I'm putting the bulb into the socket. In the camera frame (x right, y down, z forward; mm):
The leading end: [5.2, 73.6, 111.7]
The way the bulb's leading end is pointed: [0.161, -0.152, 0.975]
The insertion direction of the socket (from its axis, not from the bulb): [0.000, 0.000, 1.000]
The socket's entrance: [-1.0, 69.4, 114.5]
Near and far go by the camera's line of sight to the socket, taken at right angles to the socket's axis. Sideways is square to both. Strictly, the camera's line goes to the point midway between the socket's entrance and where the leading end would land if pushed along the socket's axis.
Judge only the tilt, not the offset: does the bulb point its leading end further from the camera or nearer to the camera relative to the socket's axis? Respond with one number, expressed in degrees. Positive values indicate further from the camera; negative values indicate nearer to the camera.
-9

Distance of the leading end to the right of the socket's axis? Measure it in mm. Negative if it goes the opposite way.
6.1

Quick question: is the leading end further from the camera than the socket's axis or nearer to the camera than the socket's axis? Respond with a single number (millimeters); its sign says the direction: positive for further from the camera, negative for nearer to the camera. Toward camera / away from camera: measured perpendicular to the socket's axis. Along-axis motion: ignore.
4.4

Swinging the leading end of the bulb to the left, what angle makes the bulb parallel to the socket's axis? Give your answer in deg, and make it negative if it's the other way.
10
